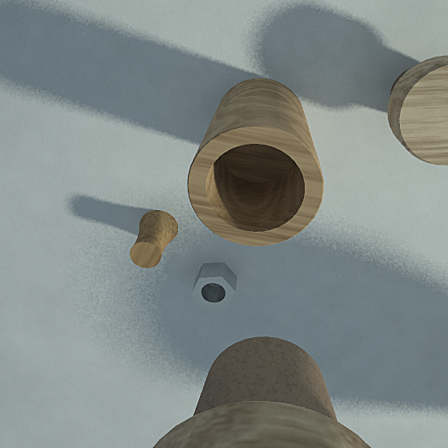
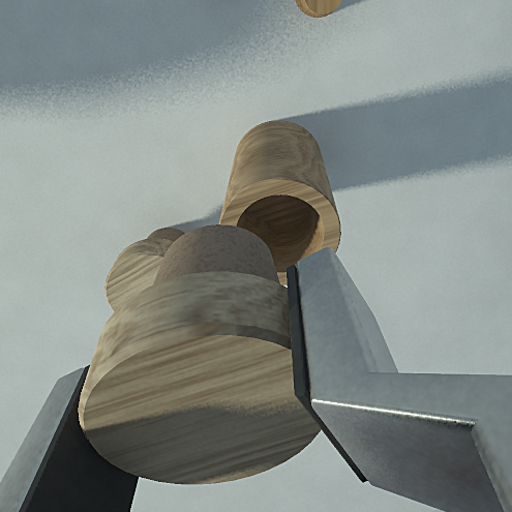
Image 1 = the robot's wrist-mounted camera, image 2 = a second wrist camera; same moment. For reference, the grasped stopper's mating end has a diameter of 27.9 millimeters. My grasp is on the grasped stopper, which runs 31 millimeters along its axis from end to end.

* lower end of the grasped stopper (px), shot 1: (265, 390)
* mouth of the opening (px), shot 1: (255, 189)
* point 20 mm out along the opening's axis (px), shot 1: (252, 232)
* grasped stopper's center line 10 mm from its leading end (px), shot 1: (264, 442)
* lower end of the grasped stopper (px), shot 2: (218, 268)
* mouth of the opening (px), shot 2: (279, 234)
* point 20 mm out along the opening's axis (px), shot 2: (280, 275)
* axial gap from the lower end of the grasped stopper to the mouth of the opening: 40 mm
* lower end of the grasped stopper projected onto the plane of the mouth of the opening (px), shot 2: (234, 185)
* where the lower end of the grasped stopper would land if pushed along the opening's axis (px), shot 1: (266, 253)
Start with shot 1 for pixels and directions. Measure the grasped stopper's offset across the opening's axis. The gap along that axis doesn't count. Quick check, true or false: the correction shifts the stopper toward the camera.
True
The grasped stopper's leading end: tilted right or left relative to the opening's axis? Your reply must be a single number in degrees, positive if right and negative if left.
0
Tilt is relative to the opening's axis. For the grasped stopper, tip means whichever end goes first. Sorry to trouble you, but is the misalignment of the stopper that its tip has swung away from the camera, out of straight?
Yes
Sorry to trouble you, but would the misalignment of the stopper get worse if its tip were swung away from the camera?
Yes
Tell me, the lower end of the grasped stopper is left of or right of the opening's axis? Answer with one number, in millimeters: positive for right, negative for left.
4
